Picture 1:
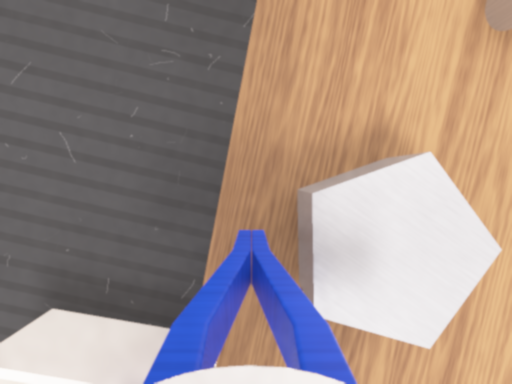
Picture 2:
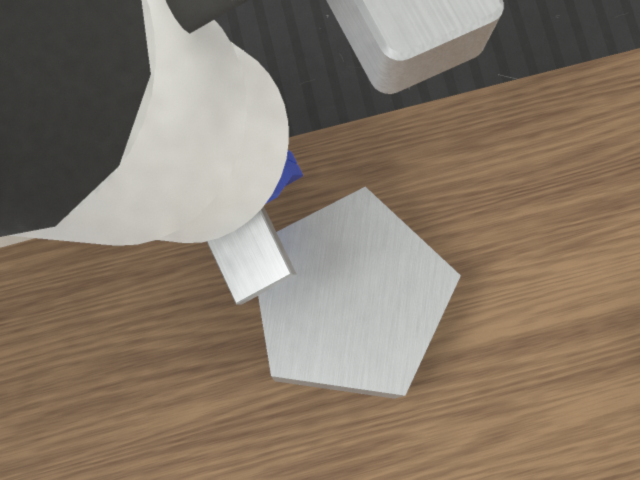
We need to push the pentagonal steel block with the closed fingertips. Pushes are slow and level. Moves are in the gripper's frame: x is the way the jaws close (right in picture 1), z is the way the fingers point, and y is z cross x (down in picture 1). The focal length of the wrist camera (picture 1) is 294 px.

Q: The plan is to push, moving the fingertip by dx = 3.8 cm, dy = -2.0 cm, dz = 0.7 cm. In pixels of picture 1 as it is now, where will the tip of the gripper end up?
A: [328, 204]

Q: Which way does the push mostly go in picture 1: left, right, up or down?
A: right

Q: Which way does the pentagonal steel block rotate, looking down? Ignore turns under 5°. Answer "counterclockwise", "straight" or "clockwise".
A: clockwise
